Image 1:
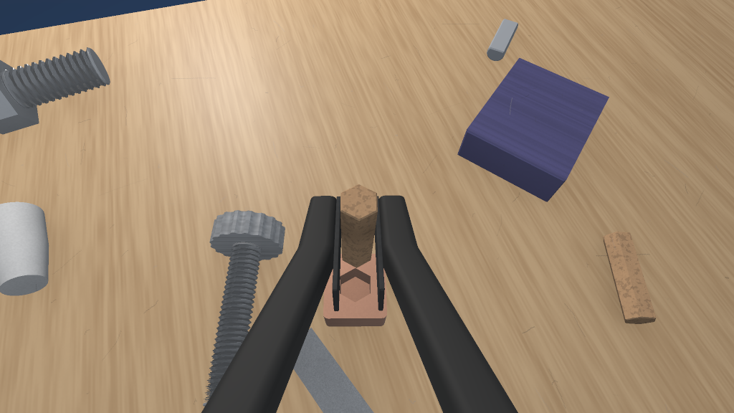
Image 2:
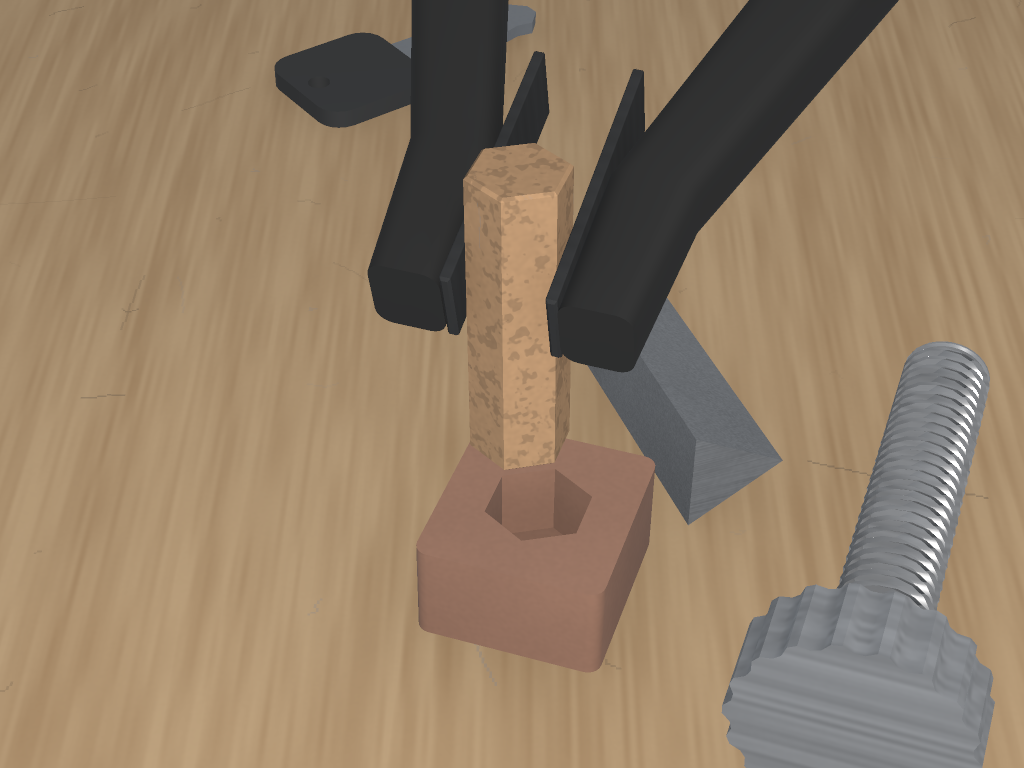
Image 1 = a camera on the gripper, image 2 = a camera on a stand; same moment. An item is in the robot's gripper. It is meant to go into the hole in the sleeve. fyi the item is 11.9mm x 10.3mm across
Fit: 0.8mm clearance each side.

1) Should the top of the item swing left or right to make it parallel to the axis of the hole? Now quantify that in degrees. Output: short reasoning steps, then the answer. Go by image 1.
Tip at [356, 252]
30 mm back along its center line: [358, 214]
If it were straight, that would be at [356, 213]
The difference has a component of 1.8 px right
At about 3.38 px/mm, that's 1.8 / 3.38 = 0.5 mm
Its top leans asin(0.5 / 30) = 1° that way, so its tip points left
Answer: Left, 1°
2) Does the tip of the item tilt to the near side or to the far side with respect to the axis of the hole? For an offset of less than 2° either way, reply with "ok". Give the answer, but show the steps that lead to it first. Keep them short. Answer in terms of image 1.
If it were straight, the item would be seen about 23° from end-on
It's seen about 22° from end-on
Its top leans 23 - 22 = 1° to the near side, so its tip points to the far side
Answer: ok
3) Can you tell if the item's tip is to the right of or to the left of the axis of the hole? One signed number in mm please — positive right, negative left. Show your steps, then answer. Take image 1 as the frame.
Tip at [356, 252], hole at [355, 284]
Gap along the axis ≈ 16.2 mm
Pushed straight in, it lands at [356, 268]
Its miss has a component of 1.2 px right
Scale that way ≈ 2.53 px/mm
Offset = 1.2 / 2.53 = 0.5 mm
Answer: 0.5
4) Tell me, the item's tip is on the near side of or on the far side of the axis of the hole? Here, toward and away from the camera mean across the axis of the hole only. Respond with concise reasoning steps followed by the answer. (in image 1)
Image 1: tip at [356, 252], hole at [355, 284]
Image 2: tip at [520, 439], hole at [538, 504]
Let g be the gap along the axis, d the offset away from image 1's camera, and s the offset to the right in image 1
s ≈ 0.5 mm
In image 1 it looks 11.4 mm out along the axis: 0.31 g + 0.95 d = 11.4
In image 2 it looks 7.5 mm out along the axis: 0.73 g - 0.66 d + 0.2 s = 7.5
Solving: g = 16.2 mm, d = 6.7 mm
Answer: Far side
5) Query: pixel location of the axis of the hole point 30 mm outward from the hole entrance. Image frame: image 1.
[355, 255]
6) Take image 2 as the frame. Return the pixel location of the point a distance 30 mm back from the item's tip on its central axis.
[519, 229]
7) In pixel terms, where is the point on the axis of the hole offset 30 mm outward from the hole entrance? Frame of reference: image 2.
[543, 315]
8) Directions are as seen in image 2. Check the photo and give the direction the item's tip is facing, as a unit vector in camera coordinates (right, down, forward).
[0.01, 0.77, 0.63]
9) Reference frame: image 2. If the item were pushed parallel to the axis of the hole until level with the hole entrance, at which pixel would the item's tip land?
[518, 538]
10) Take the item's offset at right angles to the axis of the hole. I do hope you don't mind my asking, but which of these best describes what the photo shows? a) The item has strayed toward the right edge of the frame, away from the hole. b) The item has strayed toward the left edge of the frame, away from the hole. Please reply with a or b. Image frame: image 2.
b
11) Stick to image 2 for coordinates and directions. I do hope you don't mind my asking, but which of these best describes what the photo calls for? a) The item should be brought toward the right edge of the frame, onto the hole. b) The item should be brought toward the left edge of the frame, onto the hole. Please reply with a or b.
a
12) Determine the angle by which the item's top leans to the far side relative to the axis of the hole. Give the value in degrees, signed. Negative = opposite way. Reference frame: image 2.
1
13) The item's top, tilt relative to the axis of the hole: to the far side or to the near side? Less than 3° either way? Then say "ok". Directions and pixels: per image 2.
ok
